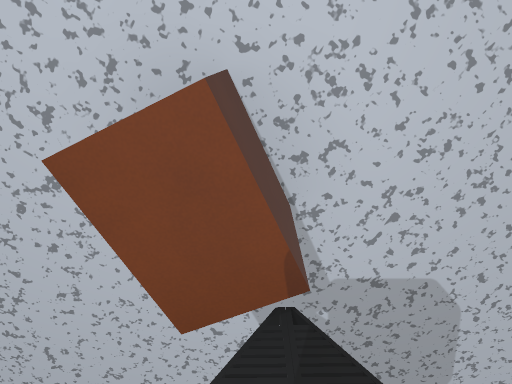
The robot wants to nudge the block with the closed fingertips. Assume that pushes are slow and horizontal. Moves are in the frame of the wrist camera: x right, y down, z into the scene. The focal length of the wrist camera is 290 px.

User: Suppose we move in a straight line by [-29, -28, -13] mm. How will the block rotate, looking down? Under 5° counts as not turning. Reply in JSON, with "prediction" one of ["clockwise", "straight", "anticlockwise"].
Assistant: {"prediction": "clockwise"}

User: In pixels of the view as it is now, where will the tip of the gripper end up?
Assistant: [206, 250]

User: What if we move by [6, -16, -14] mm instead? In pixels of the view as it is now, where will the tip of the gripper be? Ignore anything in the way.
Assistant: [307, 286]
